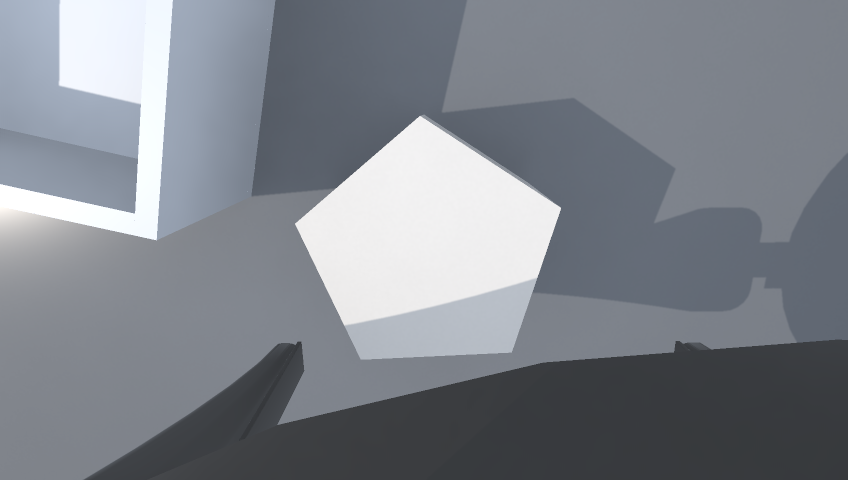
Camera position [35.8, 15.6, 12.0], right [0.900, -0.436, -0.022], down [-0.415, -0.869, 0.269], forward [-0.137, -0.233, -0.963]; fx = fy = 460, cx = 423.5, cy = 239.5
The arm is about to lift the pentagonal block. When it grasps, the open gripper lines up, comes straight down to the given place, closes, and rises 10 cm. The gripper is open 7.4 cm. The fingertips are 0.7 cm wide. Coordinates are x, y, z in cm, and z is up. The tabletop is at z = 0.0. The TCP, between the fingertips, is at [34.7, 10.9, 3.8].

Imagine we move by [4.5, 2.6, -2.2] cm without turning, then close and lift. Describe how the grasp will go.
A finger hits the pentagonal block on the way in.
